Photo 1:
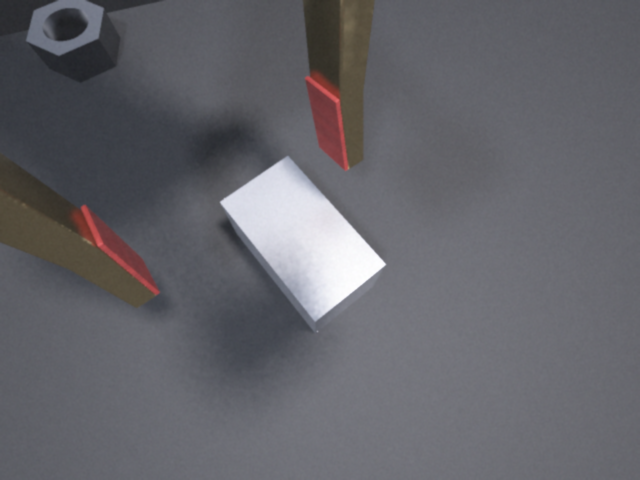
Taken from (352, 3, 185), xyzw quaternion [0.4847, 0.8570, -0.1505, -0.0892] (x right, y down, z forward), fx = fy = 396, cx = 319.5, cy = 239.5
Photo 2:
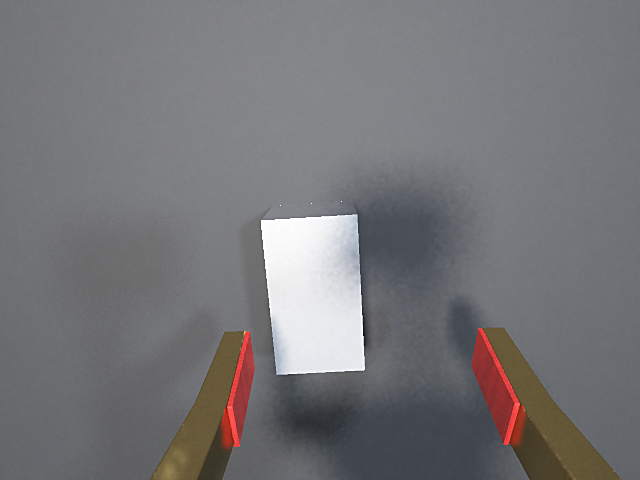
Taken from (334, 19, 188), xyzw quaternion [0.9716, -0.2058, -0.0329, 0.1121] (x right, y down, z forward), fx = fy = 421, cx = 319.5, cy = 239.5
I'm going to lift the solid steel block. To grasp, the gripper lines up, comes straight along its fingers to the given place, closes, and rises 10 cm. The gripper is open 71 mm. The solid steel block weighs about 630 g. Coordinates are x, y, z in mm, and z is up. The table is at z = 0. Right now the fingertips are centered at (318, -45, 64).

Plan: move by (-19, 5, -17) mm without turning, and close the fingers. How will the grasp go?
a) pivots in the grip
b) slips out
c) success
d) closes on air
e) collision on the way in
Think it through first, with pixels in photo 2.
Open fingertips: (207, 334) and (403, 331)
Their height above the table: 47 mm
Way in: clear.
Between the pads: nothing. They close 9 mm short of it.
Answer: d
